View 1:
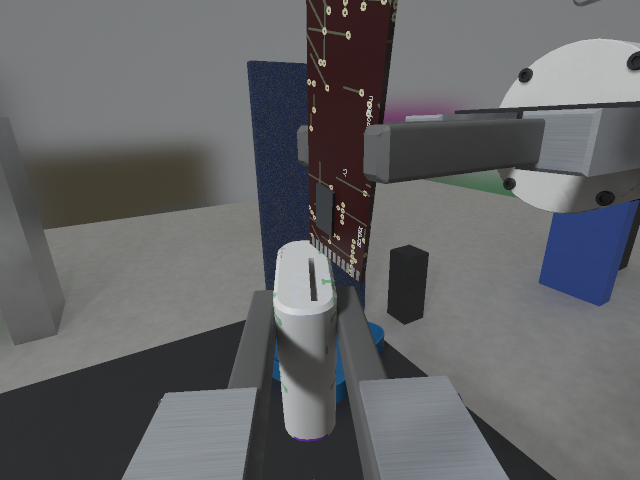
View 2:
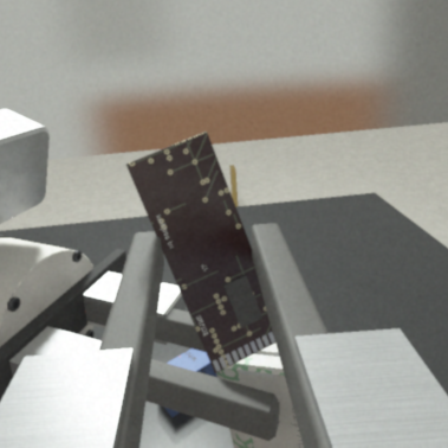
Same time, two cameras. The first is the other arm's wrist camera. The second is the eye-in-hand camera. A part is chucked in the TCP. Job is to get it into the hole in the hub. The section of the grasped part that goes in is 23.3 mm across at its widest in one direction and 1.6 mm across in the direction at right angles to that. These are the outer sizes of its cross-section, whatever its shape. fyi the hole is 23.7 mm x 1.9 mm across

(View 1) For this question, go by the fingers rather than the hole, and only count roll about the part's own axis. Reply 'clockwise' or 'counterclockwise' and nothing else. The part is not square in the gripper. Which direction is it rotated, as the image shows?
counterclockwise

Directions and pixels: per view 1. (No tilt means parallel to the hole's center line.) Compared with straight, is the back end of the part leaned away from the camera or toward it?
Toward the camera

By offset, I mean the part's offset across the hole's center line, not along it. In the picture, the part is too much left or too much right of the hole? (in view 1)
Too much right

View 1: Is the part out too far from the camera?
Yes

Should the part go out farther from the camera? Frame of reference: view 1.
No

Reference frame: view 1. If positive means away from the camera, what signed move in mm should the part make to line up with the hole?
-0.7 mm

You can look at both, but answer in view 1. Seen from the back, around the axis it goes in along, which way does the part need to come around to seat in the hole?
Clockwise
